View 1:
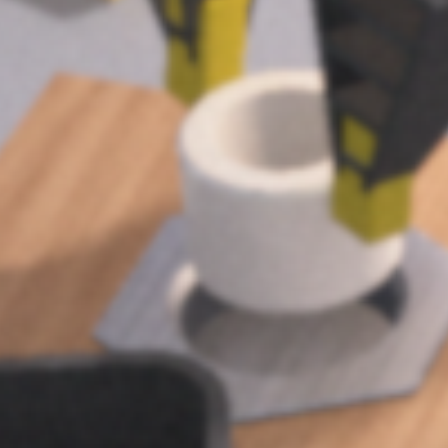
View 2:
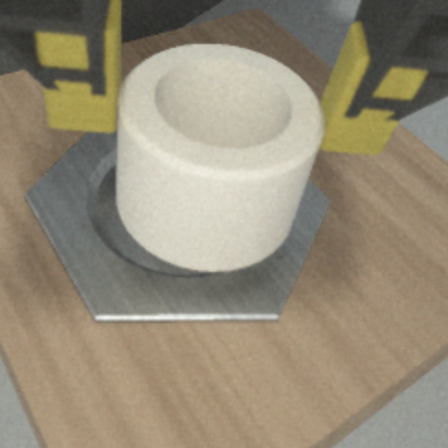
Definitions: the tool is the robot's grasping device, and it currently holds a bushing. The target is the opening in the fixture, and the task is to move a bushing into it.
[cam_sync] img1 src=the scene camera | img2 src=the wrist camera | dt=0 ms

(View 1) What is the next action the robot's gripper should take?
Move the bushing 1.6 mm left and 5.0 mm towards the camera. Then push it straight in.
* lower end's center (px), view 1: x=295, y=246
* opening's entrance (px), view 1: x=288, y=299
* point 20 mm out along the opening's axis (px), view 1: x=278, y=183
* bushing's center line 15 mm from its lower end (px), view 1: x=288, y=158
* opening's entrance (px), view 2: x=183, y=196
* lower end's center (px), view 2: x=206, y=195
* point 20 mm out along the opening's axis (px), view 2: x=194, y=106
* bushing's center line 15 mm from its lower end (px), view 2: x=219, y=126
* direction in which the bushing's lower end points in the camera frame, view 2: [-0.13, 0.72, 0.68]
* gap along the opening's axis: 5.1 mm
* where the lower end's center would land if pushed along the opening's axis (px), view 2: x=203, y=215
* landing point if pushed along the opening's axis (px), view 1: x=298, y=275
